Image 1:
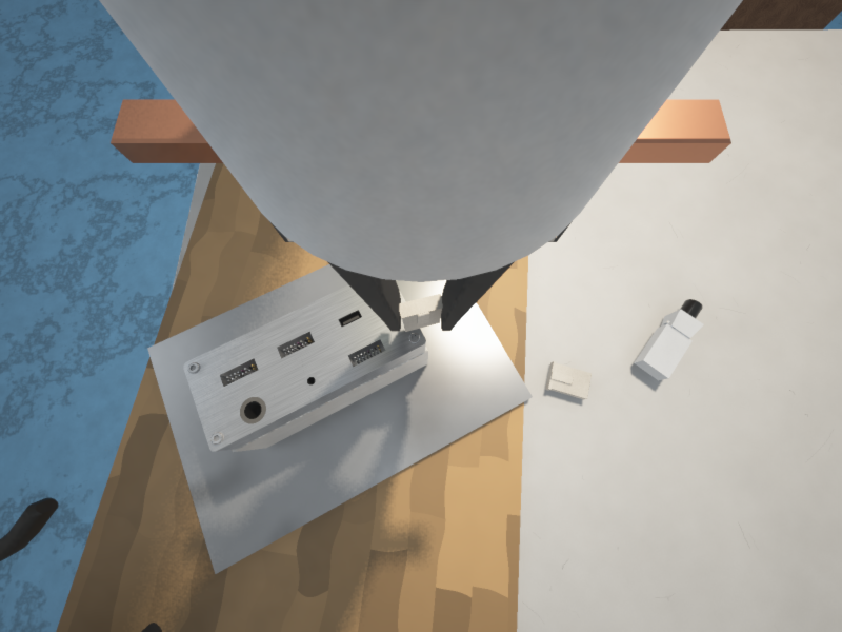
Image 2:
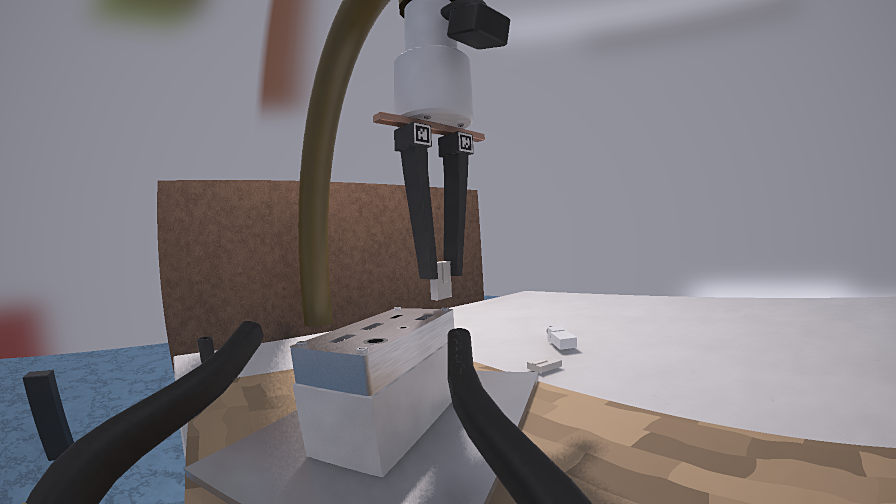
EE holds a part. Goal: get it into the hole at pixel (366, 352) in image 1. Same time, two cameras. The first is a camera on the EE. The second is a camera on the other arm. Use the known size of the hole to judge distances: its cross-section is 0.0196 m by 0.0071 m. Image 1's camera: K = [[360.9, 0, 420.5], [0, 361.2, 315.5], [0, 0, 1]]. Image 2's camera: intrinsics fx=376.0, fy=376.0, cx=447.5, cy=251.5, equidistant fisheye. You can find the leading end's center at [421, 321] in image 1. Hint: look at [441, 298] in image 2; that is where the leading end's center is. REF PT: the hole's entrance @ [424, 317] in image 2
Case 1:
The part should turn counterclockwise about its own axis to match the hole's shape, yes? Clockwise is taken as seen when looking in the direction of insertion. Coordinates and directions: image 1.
Yes
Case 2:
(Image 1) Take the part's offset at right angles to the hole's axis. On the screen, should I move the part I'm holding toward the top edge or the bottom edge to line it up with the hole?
bottom
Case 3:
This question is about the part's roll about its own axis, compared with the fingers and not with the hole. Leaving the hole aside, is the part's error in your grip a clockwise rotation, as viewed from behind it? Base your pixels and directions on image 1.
No
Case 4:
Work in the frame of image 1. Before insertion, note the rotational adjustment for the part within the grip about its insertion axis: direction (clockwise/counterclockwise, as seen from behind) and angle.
Clockwise, 15°
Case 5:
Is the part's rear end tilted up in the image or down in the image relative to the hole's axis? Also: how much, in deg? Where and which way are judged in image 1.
1° down
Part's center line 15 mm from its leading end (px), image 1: [421, 313]
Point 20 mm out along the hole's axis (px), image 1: [360, 344]
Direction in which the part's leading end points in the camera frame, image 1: [0.00, 0.28, 0.96]
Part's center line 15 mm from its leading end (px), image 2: [440, 279]
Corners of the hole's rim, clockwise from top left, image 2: [413, 320], [425, 314], [434, 314], [423, 320]
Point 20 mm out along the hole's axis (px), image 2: [422, 288]
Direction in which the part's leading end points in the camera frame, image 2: [0.05, 1.00, 0.03]
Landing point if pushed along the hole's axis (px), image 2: [442, 308]
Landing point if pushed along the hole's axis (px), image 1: [421, 326]
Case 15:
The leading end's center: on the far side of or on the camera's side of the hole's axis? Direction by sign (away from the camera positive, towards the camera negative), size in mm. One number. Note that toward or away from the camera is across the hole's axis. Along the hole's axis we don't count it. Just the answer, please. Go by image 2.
30.5
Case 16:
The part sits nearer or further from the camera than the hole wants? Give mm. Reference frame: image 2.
Further, 30.5 mm.
